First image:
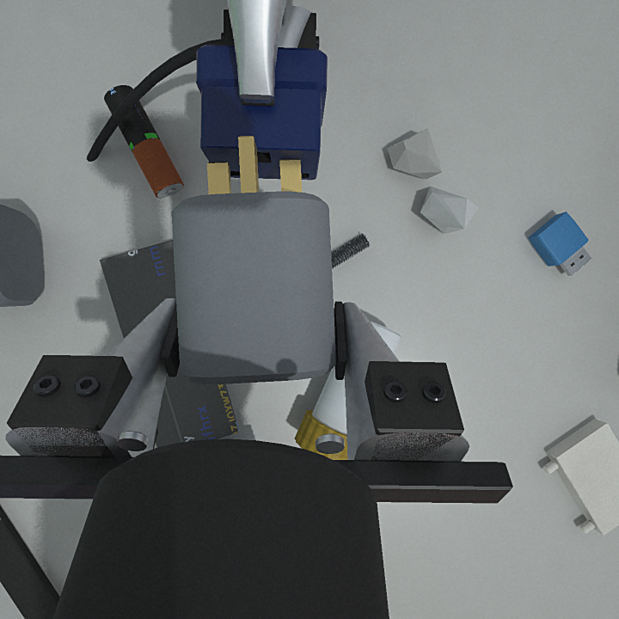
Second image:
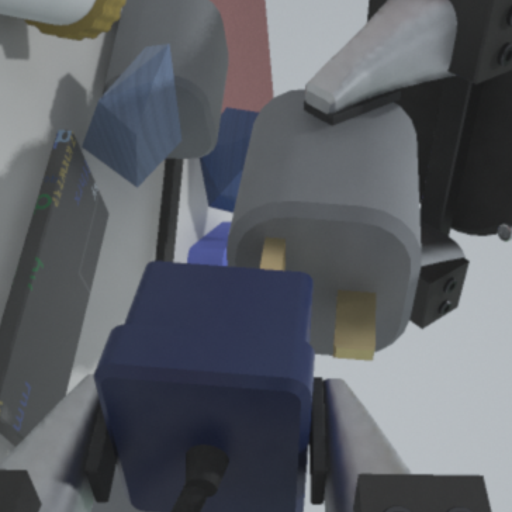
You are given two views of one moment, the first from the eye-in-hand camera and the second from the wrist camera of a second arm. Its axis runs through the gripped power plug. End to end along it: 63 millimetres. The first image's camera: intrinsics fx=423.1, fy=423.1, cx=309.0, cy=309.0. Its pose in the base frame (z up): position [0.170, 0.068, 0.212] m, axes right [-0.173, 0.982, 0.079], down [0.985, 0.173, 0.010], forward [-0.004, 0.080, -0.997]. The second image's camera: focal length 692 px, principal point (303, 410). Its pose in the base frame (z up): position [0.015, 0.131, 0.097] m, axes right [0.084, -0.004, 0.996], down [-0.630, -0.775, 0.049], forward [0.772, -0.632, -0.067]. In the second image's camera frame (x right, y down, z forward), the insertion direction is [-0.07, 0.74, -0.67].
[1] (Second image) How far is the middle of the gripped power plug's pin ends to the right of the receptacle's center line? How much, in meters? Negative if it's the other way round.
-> +0.0163

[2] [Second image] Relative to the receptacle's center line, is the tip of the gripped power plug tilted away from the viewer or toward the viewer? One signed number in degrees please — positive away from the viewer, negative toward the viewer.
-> +4

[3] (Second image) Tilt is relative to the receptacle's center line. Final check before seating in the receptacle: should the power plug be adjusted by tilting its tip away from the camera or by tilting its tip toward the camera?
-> It should be adjusted by tilting its tip 4° toward the camera.

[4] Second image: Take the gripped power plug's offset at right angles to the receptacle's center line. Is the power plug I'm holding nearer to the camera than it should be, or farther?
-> It's farther than it should be.

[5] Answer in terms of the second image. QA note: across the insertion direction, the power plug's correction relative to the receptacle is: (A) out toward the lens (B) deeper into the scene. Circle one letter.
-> A

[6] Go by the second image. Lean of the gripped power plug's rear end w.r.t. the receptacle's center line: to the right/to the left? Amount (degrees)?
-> 0°

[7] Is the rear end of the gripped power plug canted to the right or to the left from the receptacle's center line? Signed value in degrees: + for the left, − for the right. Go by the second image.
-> 0
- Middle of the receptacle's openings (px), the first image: (264, 165)
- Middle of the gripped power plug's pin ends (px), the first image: (250, 151)
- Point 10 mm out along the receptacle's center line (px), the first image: (263, 196)
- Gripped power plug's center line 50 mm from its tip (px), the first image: (259, 325)
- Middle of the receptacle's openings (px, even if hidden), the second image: (232, 339)
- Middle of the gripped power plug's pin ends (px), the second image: (315, 351)
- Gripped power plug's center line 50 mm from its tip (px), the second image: (329, 198)
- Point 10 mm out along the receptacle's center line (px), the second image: (239, 306)
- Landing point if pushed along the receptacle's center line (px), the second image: (315, 355)
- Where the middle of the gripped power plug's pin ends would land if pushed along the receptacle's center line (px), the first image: (251, 147)

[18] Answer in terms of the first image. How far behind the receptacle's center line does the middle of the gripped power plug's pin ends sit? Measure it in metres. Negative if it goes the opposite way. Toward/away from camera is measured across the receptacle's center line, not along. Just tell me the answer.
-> -0.0158

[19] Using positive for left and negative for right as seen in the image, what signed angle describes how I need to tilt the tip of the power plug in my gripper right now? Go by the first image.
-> -4°

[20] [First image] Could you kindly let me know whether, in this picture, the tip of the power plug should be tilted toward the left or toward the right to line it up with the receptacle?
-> The tip should be tilted toward the right.
